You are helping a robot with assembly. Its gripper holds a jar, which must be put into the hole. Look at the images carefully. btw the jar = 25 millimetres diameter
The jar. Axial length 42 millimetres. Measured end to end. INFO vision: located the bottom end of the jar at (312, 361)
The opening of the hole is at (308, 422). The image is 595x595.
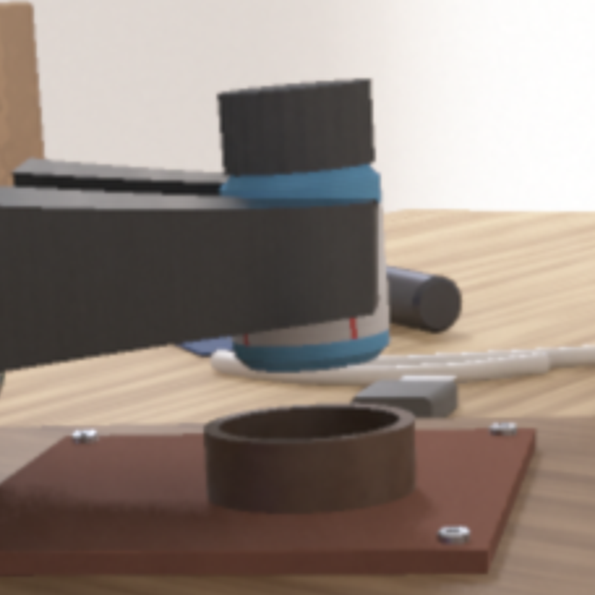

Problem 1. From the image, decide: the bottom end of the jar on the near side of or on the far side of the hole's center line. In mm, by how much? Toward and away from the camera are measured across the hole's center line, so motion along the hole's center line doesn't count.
Hard to tell from this view: probably between 3.0 mm to the near side and 8.0 mm to the far side. I'd look again from closer, or from another side.

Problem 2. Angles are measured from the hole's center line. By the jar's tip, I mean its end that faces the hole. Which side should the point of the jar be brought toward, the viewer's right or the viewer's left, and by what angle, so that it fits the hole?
The viewer's left, 1.7°

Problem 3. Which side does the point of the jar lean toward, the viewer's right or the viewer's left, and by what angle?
The viewer's right, 1.7°

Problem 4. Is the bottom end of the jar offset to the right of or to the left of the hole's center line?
right

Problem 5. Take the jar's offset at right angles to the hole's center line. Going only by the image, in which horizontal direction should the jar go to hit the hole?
Leftward

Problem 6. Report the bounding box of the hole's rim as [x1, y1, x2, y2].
[217, 405, 400, 439]

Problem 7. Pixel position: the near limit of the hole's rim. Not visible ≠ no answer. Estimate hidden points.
(309, 439)

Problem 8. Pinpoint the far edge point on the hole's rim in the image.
(308, 406)

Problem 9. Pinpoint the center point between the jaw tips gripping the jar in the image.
(373, 244)

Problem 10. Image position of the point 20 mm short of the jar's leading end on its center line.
(303, 232)

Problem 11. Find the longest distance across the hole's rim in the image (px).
182

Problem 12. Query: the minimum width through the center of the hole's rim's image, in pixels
33

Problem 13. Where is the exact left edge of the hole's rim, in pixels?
(217, 426)

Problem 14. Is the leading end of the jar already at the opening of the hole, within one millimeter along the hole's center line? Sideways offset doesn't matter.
no

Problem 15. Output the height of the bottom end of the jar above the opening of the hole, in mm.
9.6

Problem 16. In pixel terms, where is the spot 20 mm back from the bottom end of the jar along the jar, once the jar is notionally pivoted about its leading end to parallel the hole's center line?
(307, 231)

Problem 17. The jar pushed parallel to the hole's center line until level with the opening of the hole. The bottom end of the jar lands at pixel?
(314, 421)

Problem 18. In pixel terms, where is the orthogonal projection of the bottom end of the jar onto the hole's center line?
(306, 361)

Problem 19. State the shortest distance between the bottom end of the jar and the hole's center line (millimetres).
0.9
